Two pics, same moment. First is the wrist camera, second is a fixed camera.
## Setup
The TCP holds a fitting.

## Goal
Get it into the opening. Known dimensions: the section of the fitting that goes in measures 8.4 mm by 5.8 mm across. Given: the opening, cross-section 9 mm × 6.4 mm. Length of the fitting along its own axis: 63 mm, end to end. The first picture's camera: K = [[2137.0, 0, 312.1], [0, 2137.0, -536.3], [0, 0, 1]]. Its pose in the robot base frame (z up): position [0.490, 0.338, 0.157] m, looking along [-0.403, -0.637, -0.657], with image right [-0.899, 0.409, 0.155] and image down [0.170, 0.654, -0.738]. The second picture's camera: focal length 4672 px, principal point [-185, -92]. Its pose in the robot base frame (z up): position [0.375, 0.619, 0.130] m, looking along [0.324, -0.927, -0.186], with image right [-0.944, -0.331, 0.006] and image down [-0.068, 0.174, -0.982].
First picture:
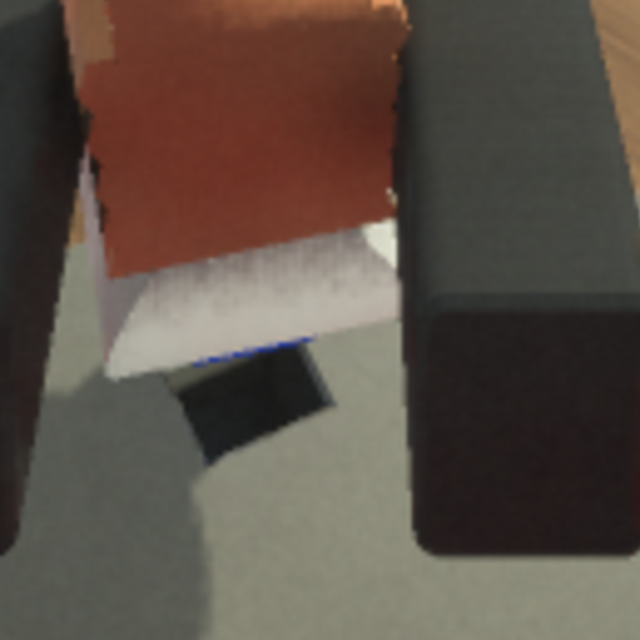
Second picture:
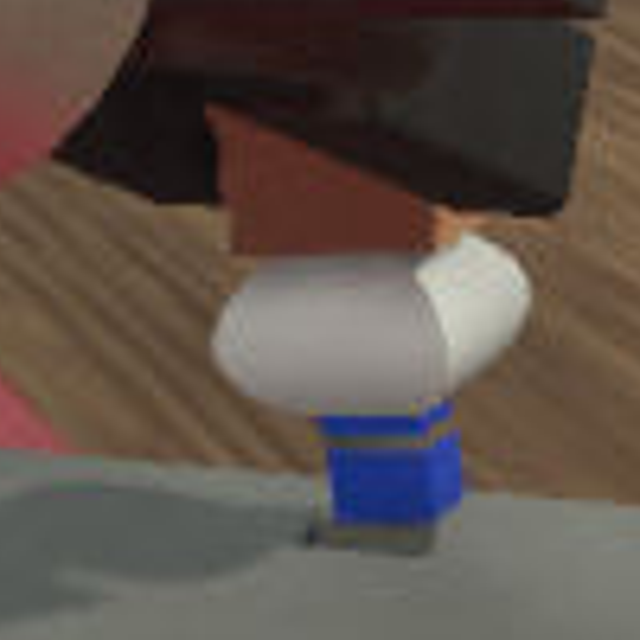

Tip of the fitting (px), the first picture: [246, 313]
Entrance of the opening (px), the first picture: [248, 387]
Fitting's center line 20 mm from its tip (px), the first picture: [239, 183]
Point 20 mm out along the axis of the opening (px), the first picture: [292, 237]
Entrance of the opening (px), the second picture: [367, 537]
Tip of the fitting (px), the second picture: [401, 510]
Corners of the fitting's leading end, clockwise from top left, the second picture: [339, 521], [369, 499], [463, 499], [434, 522]
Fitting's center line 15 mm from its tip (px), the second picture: [372, 321]
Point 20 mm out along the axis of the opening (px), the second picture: [375, 282]
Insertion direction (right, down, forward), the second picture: [-0.01, 0.98, 0.19]
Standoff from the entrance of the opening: 1 mm
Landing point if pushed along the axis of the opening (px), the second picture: [401, 522]
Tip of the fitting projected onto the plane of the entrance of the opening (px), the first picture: [244, 319]
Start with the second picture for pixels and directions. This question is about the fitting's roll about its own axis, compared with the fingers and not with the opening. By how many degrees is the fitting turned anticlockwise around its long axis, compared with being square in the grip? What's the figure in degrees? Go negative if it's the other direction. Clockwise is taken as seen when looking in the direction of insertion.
12
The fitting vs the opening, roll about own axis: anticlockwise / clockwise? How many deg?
15° clockwise
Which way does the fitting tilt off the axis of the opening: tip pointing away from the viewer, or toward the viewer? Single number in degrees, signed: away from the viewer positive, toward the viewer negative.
-1
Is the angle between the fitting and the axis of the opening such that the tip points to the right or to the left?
Right
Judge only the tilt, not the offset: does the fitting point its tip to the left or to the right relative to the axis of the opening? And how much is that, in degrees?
10° right
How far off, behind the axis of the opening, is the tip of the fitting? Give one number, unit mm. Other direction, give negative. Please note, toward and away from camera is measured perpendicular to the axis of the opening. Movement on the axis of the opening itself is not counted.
4
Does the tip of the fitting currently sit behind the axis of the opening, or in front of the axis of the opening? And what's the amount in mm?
4 mm behind
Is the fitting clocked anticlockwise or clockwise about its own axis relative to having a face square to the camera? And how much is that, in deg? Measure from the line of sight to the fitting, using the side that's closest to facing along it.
27° clockwise
